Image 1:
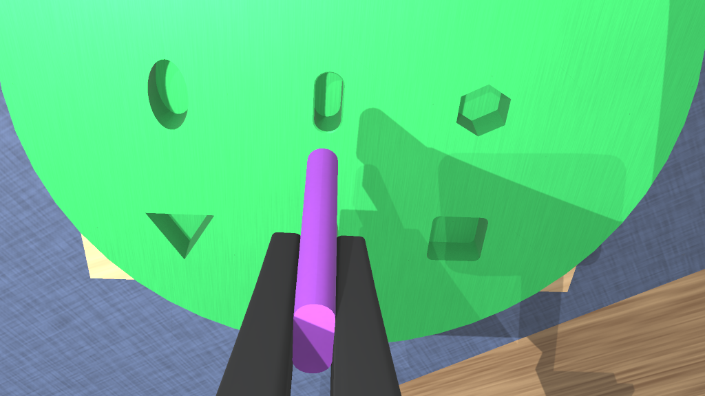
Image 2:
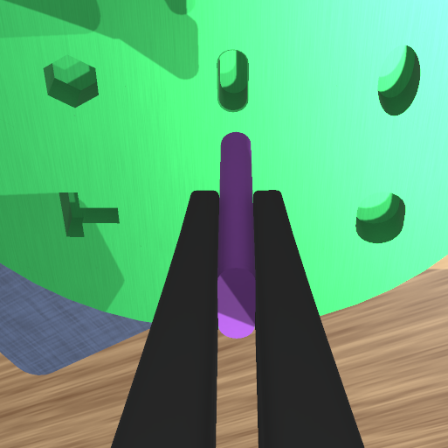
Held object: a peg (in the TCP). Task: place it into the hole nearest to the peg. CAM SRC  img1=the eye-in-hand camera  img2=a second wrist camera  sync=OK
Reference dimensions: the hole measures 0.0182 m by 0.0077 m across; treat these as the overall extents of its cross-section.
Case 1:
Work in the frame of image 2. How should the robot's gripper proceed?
Tilt the peg's tail end 2 deg further from the camera, pivoting on its leading end. Move the peg 1.7 mm to the left. Then push it straight in.
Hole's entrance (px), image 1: (328,103)
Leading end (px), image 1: (321,180)
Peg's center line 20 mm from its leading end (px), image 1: (318,236)
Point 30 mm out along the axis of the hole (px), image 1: (328,158)
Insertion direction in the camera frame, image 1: [-0.03, -0.57, 0.82]
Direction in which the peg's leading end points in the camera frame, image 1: [-0.01, -0.59, 0.81]
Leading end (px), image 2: (235,164)
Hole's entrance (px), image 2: (232,81)
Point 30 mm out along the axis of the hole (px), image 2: (229,143)
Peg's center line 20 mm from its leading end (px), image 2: (236,216)
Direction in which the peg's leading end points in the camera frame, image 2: [0.04, -0.59, 0.81]
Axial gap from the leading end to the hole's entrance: 39.5 mm
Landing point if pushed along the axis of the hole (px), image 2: (239,80)
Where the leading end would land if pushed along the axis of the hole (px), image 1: (322,104)
